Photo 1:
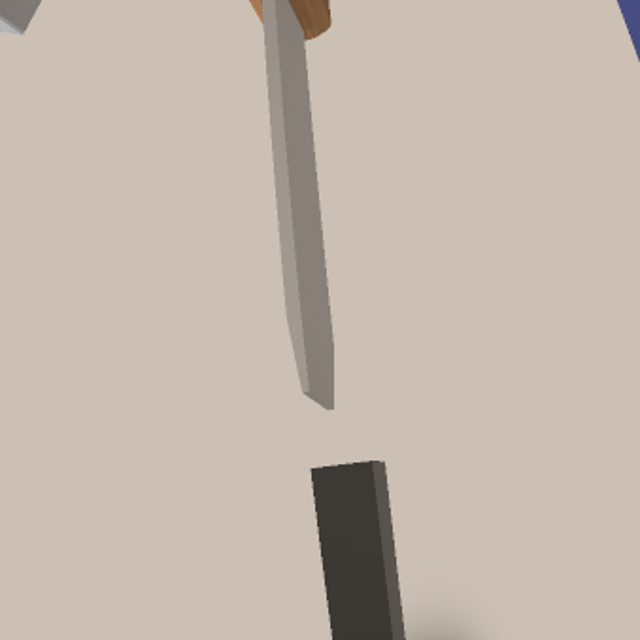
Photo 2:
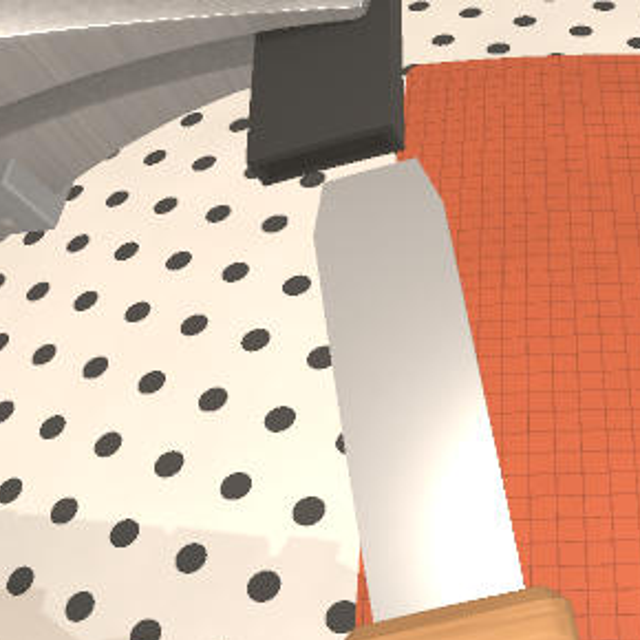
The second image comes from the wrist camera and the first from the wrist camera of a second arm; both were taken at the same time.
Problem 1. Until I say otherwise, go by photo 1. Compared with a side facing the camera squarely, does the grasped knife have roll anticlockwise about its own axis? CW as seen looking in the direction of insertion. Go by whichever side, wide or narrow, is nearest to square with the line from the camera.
No

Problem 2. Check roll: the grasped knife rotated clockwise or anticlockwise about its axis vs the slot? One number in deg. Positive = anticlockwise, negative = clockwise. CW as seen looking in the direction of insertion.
-6

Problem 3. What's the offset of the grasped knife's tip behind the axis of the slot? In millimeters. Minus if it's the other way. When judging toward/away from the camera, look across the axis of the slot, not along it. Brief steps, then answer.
Photo 1: leading end at (319, 401), slot at (351, 464)
Photo 2: leading end at (370, 171), slot at (325, 155)
Let g be the gap along the axis, d the offset away from photo 1's camera, and s the offset to the right in photo 1
s ≈ -2.7 mm
In photo 1 it looks 7.6 mm out along the axis: 1.0 g - 0.01 d = 7.6
In photo 2 it looks 5.4 mm across the axis (right is positive): 0.88 d + 0.48 s = 5.4
Solving: g = 7.7 mm, d = 7.6 mm
=> 7.6

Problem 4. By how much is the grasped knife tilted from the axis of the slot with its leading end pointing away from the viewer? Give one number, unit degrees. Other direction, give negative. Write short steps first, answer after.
Leading end at (319, 401)
50 mm back along its center line: (285, 39)
If it were straight, that would be at (279, 14)
The difference has a component of 22.6 px away from the viewer
At about 3.73 px/mm, that's 22.6 / 3.73 = 6.1 mm
Its rear end leans asin(6.1 / 50) = 7° that way, so its leading end points toward the viewer
=> -7

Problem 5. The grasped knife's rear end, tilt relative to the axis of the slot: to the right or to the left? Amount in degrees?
Right, 1°

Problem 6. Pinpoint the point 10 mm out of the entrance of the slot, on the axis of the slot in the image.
(340, 370)

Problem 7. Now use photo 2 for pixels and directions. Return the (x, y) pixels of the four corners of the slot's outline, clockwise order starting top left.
(258, 166), (384, 132), (392, 146), (269, 179)

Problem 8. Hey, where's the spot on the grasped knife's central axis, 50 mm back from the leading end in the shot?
(439, 551)

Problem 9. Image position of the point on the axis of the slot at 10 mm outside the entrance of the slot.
(324, 215)

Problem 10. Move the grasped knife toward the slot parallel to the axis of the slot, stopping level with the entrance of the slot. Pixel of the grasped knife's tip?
(369, 125)

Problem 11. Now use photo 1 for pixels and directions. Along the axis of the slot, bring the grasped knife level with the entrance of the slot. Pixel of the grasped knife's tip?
(326, 468)

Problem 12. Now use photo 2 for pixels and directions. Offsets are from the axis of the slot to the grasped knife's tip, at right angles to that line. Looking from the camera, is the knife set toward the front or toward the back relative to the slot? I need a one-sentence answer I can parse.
It is set toward the front.

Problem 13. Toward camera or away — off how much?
5.8 mm toward the camera.

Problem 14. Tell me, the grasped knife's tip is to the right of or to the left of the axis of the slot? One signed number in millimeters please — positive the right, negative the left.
5.5

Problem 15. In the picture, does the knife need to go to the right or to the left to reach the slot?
It needs to go to the left.
